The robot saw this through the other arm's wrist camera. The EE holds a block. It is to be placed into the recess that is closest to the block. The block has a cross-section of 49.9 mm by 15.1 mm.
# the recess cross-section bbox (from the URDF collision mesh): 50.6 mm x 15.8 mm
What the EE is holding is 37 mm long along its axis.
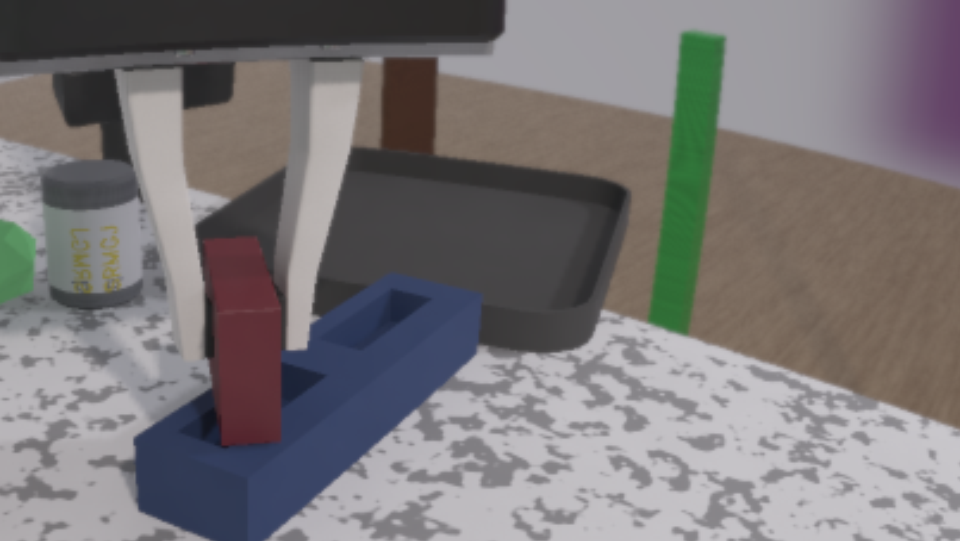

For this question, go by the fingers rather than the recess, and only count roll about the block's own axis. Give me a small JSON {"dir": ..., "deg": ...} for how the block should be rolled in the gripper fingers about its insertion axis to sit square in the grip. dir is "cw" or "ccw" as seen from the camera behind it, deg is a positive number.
{"dir": "ccw", "deg": 8}
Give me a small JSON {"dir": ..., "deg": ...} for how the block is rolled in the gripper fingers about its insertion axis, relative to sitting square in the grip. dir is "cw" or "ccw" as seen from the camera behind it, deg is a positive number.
{"dir": "cw", "deg": 8}
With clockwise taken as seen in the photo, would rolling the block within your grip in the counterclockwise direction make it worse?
No
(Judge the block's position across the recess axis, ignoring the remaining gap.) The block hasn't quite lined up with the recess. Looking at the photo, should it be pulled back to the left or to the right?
It should be pulled back to the right.
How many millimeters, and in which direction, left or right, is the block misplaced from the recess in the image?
4 mm, left
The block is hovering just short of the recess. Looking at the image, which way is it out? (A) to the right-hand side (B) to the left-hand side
B
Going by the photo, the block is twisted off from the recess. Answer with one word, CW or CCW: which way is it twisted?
CCW
